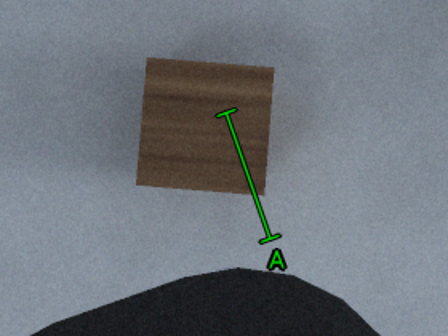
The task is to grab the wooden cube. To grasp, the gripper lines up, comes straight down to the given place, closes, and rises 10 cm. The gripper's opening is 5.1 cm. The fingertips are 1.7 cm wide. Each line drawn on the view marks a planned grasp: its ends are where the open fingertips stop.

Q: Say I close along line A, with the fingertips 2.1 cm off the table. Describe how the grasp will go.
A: A finger hits the wooden cube on the way in.
